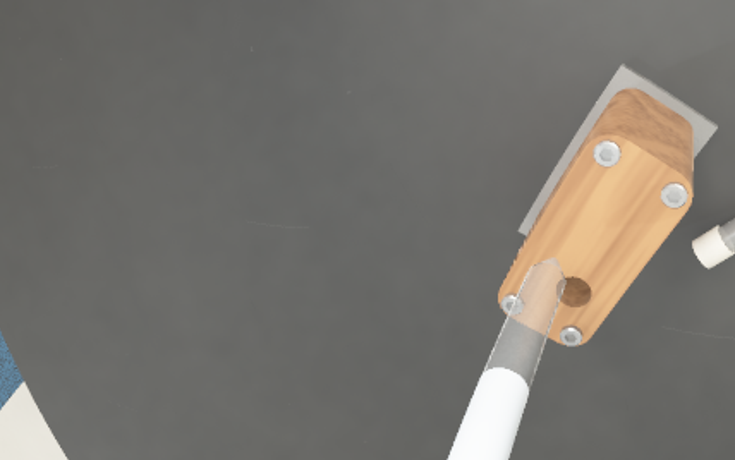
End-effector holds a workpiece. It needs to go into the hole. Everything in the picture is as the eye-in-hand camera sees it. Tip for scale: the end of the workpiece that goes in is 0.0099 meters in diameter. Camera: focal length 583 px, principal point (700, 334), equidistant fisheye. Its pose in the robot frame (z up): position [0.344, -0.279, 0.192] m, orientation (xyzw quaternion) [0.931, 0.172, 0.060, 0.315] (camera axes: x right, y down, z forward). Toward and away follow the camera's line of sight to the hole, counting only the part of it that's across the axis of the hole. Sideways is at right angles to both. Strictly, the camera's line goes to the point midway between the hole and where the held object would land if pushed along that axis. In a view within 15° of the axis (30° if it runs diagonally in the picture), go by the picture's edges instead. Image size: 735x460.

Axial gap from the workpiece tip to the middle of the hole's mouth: 9.9 mm
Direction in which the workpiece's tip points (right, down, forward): [0.01, -0.61, 0.79]
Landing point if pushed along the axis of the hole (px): (561, 243)
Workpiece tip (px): (553, 261)
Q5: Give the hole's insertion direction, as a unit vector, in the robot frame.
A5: [0.00, 0.00, -1.00]
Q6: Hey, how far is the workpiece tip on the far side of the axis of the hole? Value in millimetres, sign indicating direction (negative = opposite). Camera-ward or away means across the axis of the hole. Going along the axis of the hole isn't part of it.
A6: -14.1
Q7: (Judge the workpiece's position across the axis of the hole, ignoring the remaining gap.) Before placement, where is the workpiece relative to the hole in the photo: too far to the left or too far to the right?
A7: It's too far to the left.
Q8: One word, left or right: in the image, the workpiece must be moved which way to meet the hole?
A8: right
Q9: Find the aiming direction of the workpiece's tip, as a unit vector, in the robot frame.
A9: [0.01, 0.01, -1.00]
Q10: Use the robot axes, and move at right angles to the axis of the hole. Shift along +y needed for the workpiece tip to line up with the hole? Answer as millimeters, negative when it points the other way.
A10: -14.5
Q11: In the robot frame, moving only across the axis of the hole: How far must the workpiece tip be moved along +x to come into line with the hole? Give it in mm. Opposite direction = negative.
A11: 7.2
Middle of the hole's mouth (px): (573, 292)
